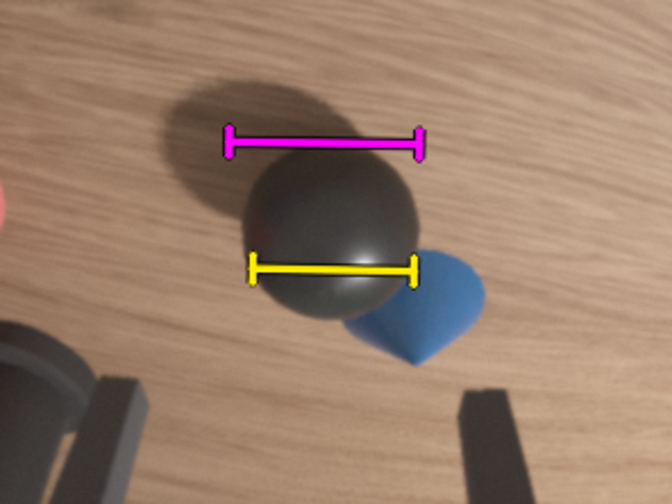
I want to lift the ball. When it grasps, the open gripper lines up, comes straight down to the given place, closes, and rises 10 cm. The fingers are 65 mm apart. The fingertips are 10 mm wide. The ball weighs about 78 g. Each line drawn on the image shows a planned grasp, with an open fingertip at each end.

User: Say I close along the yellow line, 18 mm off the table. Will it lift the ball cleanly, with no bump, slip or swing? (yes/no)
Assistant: no
